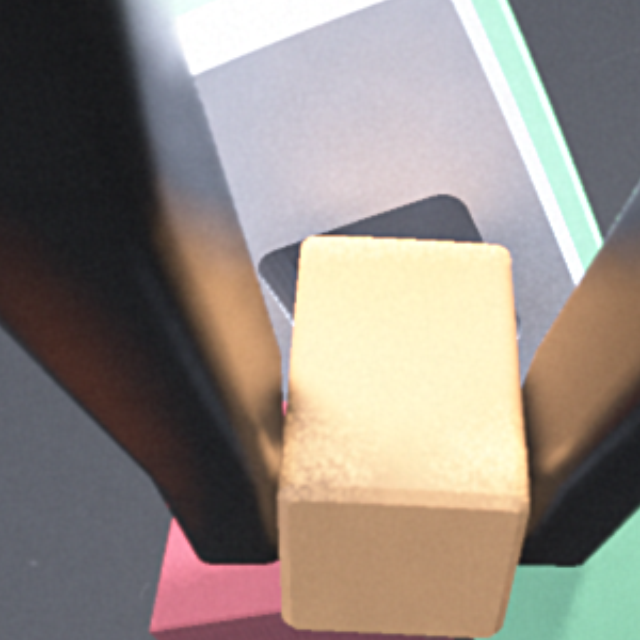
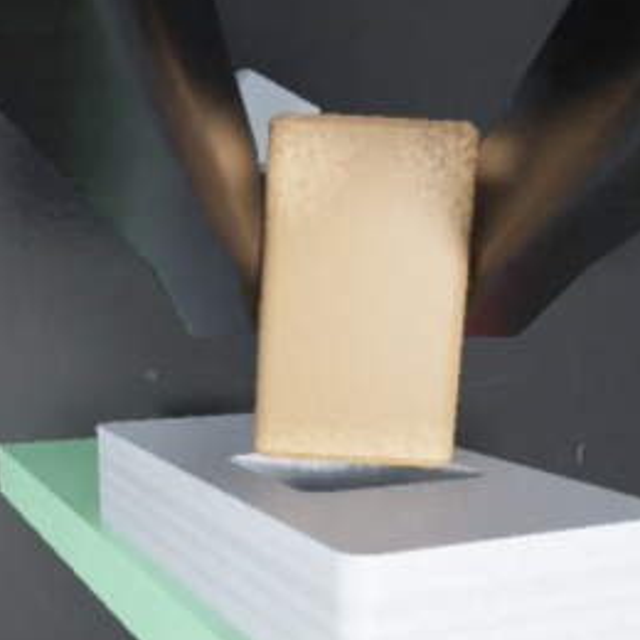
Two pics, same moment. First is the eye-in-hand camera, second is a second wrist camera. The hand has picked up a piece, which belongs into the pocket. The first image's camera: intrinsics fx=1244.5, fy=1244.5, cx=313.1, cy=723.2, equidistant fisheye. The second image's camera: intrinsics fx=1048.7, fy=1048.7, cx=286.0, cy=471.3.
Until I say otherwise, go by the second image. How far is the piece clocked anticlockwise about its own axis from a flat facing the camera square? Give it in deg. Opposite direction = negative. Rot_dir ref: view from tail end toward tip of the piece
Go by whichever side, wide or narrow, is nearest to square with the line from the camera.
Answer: 4
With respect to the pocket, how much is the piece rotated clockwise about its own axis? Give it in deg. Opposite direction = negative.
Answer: 25
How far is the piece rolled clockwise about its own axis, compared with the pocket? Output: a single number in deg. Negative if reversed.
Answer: 25
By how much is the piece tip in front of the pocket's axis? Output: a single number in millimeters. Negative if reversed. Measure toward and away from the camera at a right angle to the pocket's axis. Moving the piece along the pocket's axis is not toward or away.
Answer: 0.5
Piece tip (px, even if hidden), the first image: (401, 311)
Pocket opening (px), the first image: (393, 299)
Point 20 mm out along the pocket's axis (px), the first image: (401, 427)
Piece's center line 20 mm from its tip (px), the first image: (400, 440)
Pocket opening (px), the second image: (352, 465)
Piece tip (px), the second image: (347, 445)
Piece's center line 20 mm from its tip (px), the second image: (358, 278)
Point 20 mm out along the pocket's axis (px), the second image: (354, 299)
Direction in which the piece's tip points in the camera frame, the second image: [-0.05, 0.98, 0.21]
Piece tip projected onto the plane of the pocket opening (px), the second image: (347, 466)
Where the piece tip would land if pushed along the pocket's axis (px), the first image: (400, 296)
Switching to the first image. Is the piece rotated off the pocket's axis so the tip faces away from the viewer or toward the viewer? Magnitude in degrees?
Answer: 1 degree away
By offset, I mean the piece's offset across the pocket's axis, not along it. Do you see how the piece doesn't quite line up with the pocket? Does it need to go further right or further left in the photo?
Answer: It needs to go further left.
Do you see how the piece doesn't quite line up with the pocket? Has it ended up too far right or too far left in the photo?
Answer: It's ended up too far right.
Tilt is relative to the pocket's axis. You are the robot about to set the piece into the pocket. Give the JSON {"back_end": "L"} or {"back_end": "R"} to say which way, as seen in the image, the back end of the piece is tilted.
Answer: {"back_end": "L"}
